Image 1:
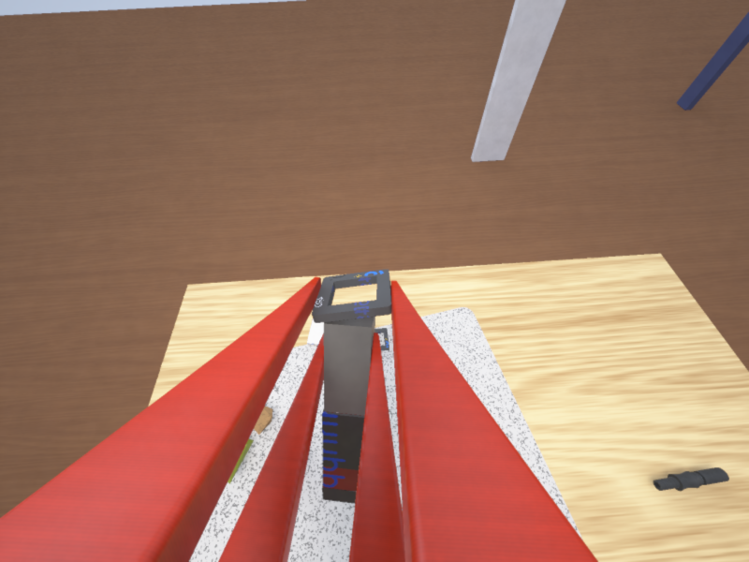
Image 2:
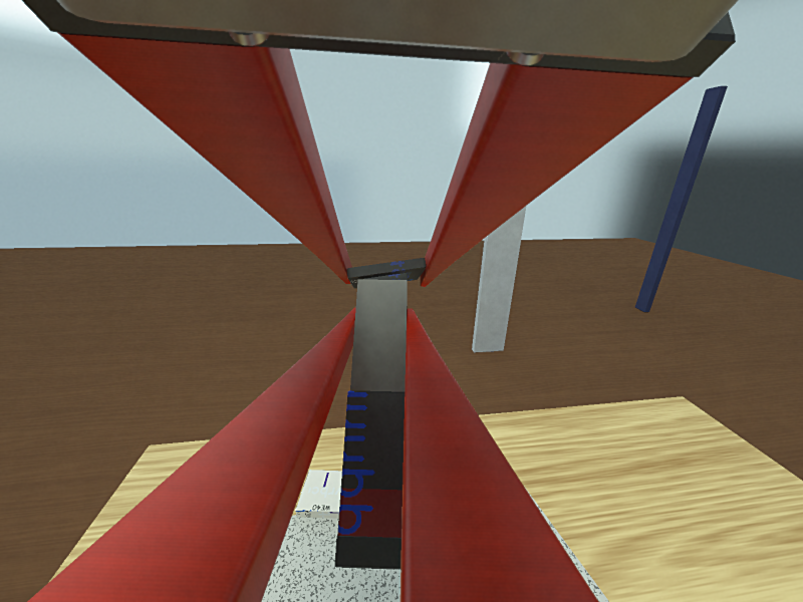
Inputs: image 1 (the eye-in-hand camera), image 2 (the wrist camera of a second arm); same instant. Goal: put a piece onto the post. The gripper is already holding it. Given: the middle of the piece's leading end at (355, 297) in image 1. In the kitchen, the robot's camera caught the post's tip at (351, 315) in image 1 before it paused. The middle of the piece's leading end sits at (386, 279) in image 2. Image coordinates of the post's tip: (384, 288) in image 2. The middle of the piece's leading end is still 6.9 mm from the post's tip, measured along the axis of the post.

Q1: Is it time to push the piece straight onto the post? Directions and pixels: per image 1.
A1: Not yet. Swing the piece's rear end 11.8° to the right and 11.7° away from the viewer, pivoting on its leading end. Roll it 3.8° clockwise, as seen from its rear end. Move the piece 1.6 mm to the left and 5.9 mm toward the viewer. Then push it straight on.
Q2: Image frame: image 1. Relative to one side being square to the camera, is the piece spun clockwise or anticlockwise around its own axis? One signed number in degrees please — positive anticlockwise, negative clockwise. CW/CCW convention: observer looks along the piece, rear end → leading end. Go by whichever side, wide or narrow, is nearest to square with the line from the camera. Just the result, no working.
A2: -10.3
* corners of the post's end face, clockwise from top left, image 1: (334, 305), (376, 309), (371, 327), (323, 323)
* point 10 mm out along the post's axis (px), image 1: (352, 295)
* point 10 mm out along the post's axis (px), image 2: (384, 268)
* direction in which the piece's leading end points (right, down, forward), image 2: [0.15, 0.99, -0.08]
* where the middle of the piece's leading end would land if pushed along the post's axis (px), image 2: (386, 292)
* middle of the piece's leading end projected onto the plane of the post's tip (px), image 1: (354, 311)
